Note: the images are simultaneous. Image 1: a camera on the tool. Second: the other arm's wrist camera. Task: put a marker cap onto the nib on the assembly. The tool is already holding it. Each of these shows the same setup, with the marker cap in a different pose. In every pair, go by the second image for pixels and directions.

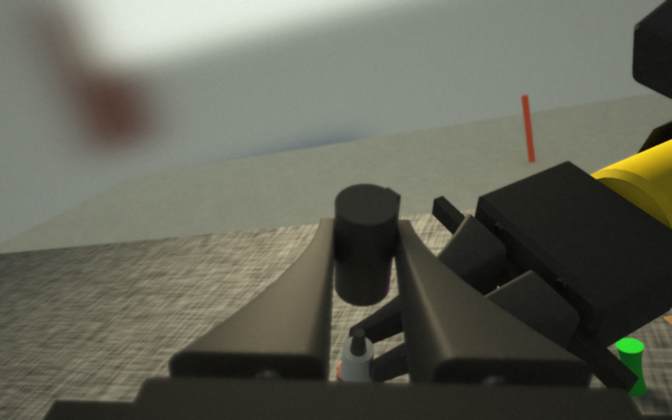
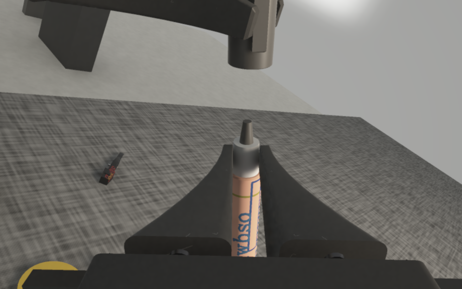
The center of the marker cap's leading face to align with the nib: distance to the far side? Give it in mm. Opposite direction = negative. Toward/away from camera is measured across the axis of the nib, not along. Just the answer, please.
0.0

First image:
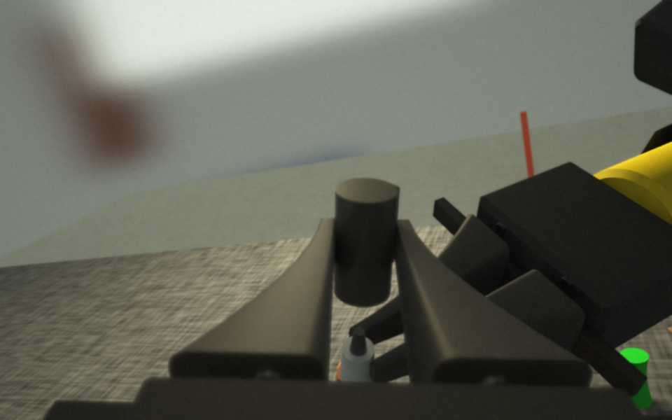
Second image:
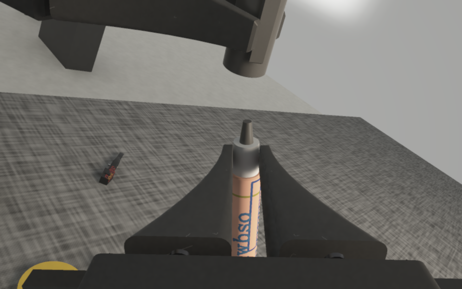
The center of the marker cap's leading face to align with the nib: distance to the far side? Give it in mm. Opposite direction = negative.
-1.0

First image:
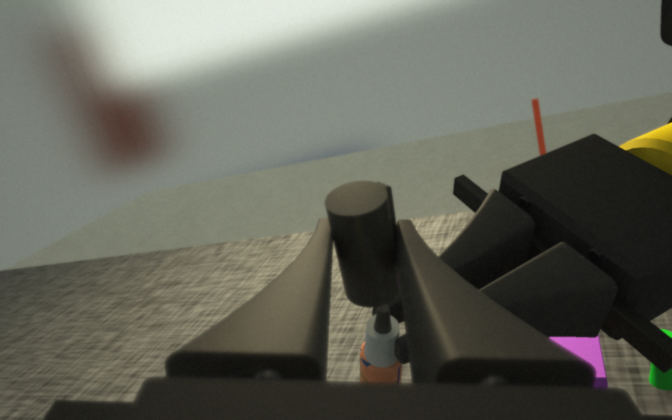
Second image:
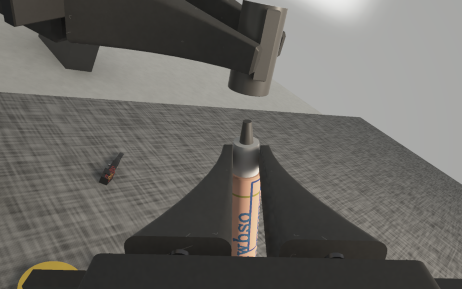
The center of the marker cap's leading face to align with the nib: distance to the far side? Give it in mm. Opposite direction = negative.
-4.2

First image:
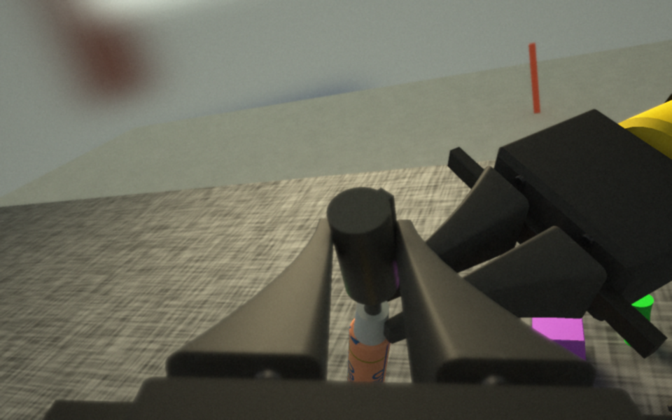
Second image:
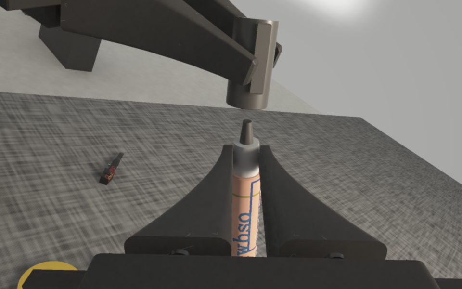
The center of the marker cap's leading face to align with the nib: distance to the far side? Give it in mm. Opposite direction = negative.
-1.7

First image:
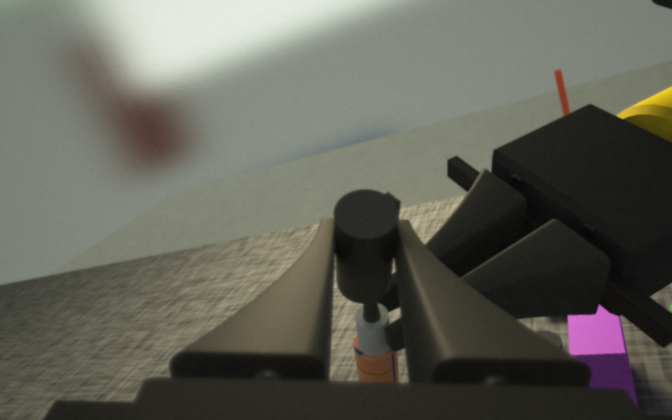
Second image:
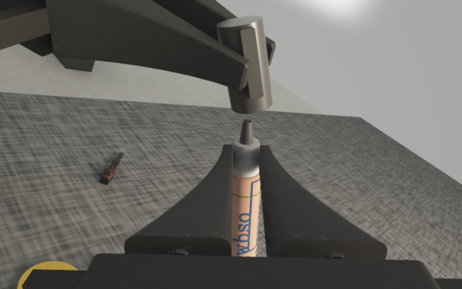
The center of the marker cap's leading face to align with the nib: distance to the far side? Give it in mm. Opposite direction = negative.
-0.8
